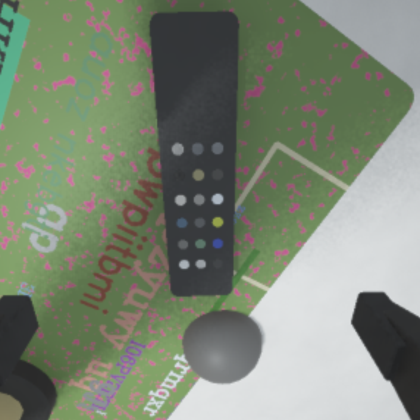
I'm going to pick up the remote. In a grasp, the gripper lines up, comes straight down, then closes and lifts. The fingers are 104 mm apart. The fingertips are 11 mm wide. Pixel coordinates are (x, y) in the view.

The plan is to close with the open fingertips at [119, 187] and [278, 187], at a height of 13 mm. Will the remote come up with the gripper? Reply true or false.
true
